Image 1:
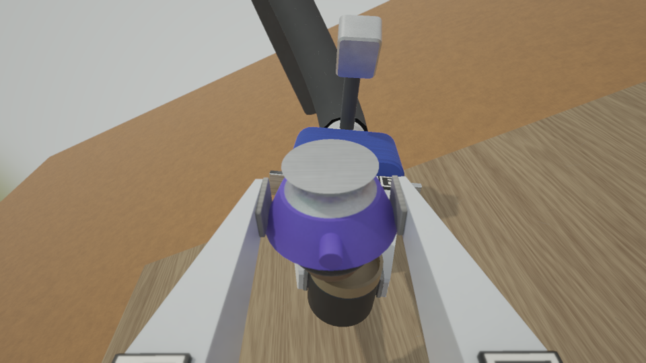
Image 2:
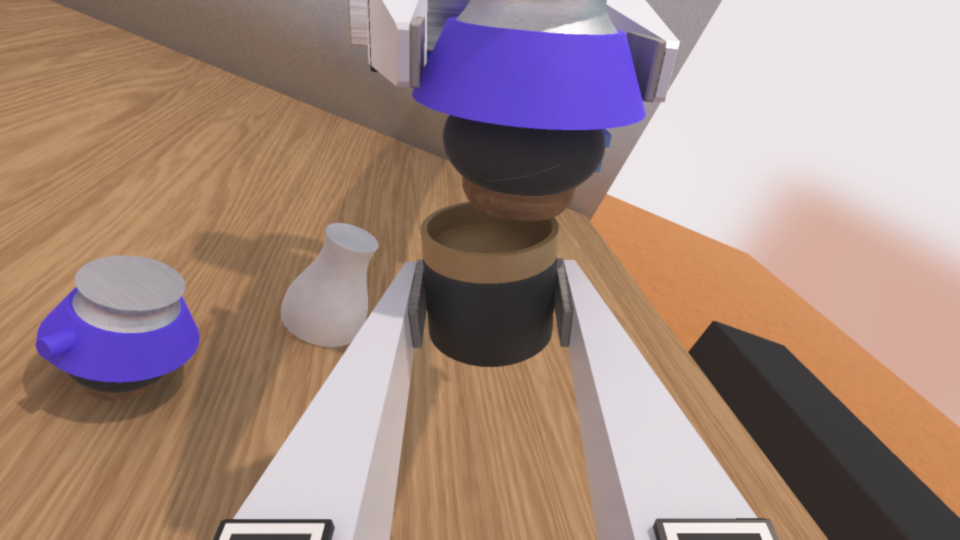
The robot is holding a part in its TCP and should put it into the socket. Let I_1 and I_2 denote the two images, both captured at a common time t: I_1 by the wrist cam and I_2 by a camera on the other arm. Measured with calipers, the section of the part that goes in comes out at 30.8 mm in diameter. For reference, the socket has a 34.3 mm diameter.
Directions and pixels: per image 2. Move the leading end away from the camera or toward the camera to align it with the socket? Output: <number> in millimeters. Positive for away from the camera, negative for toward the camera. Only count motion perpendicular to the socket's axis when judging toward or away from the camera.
-6.0
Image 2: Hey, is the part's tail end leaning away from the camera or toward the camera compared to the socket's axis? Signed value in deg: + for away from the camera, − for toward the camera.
-1
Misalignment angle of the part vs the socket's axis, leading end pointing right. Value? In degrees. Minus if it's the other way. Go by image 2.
-5
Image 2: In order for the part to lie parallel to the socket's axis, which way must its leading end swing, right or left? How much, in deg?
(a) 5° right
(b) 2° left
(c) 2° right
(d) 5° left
a
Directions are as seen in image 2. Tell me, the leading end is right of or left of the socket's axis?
right
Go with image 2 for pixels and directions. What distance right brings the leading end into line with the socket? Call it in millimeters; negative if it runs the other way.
-7.5
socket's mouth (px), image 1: [346, 257]
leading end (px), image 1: [331, 258]
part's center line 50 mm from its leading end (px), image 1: [330, 175]
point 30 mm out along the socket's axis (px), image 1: [353, 214]
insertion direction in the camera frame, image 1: [-0.06, 0.79, 0.61]
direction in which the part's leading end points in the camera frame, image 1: [0.03, 0.80, 0.60]
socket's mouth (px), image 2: [489, 225]
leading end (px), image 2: [516, 200]
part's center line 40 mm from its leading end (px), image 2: [533, 44]
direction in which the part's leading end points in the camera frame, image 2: [-0.07, 0.87, 0.50]
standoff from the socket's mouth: 4.8 mm
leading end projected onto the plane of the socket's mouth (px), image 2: [516, 216]
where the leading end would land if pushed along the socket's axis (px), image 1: [330, 264]
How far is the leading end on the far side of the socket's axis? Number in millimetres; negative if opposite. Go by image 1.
-6.3
